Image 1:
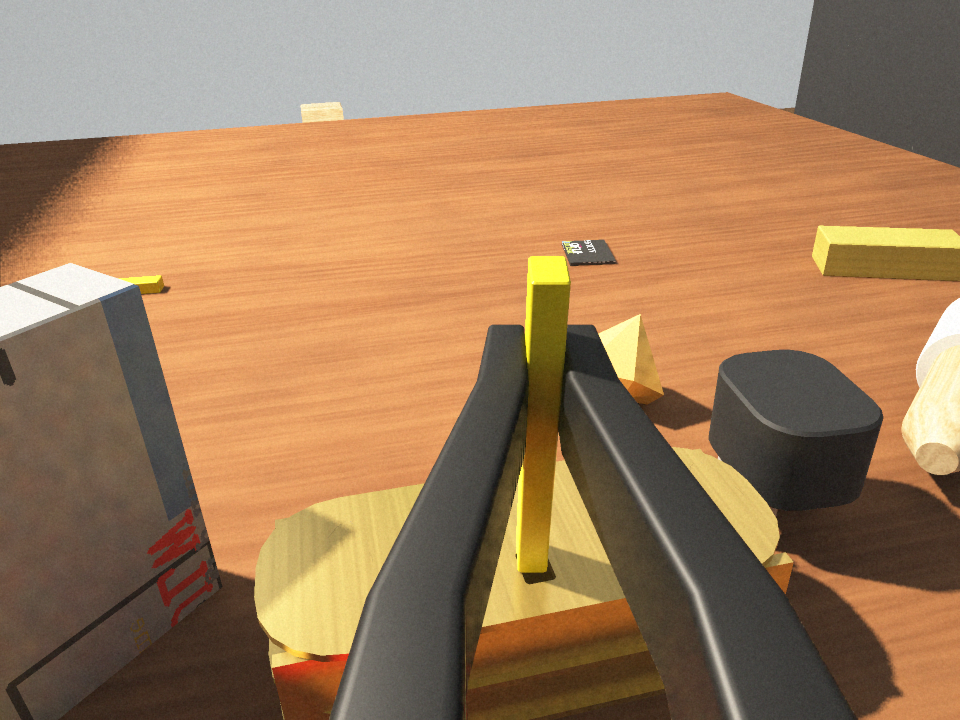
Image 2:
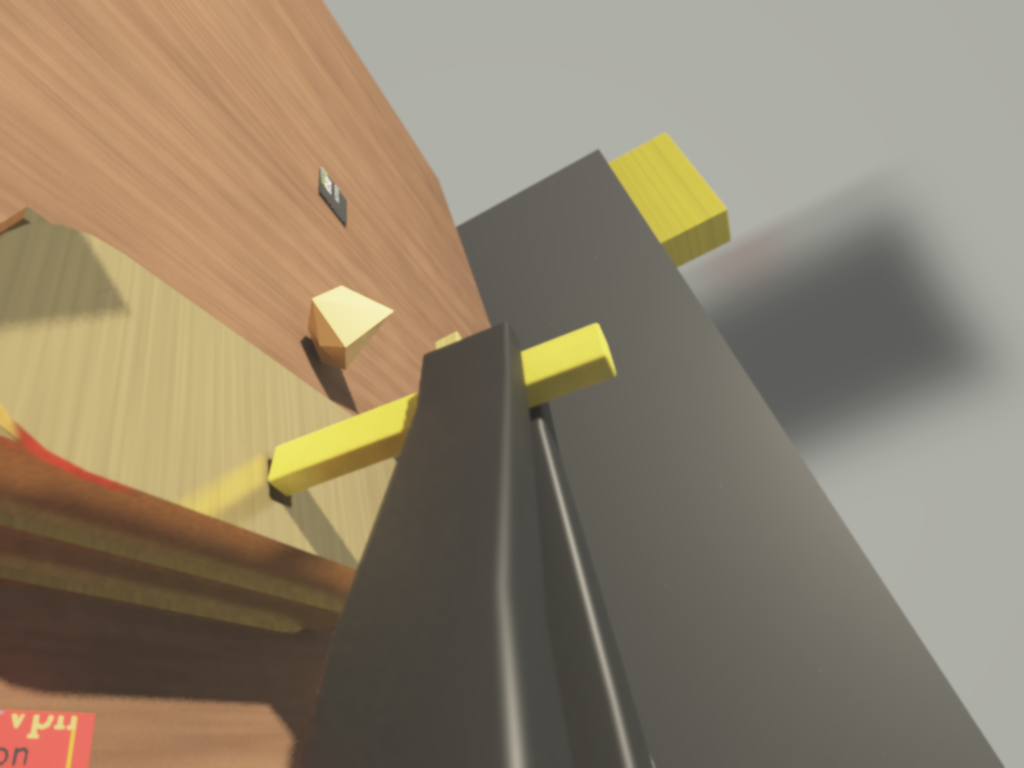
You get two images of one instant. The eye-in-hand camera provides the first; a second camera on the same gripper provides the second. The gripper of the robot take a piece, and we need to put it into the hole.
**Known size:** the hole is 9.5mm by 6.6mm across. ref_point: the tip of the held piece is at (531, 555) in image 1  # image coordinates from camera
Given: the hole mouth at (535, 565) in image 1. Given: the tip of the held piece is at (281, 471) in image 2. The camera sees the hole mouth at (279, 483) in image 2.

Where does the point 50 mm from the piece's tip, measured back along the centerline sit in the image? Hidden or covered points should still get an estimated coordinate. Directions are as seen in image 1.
(542, 368)
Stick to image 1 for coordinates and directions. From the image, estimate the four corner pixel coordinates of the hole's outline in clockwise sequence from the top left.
(514, 552), (543, 547), (557, 579), (526, 585)
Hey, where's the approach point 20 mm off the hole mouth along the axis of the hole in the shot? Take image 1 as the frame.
(536, 492)
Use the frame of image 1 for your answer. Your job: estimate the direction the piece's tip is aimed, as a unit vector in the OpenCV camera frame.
[0.00, 0.81, 0.59]
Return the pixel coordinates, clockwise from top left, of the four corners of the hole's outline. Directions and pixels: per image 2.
(267, 457), (289, 468), (292, 509), (269, 498)
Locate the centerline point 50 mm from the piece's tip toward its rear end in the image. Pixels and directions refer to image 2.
(505, 387)
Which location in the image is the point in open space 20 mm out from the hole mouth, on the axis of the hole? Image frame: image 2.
(363, 441)
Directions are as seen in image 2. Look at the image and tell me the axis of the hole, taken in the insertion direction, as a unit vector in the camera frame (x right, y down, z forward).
[-0.88, 0.44, 0.16]
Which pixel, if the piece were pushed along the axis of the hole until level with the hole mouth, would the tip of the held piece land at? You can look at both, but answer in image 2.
(278, 472)
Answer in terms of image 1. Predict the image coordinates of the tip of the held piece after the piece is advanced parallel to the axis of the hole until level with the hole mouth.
(531, 558)
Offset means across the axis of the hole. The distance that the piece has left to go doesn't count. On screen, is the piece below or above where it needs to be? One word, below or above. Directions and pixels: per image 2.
above
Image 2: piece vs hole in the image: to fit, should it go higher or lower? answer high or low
low
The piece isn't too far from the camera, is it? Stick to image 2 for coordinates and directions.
Yes, it is.
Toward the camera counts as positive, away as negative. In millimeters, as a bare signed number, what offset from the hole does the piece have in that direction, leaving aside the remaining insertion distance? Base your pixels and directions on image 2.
-1.2
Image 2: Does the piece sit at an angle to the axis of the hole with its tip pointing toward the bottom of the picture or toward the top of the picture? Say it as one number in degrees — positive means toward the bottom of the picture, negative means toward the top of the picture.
-5
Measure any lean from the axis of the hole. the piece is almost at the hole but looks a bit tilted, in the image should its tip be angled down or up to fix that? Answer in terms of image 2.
its tip should be angled down.
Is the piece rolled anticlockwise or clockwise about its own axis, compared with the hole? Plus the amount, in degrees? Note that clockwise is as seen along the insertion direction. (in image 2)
clockwise, 13 degrees
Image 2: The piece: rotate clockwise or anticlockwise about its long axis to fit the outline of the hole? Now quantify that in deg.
anticlockwise, 13 degrees
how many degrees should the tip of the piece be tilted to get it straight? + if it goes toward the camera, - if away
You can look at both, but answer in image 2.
+4°
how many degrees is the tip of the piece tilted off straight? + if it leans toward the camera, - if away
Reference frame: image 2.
-4°
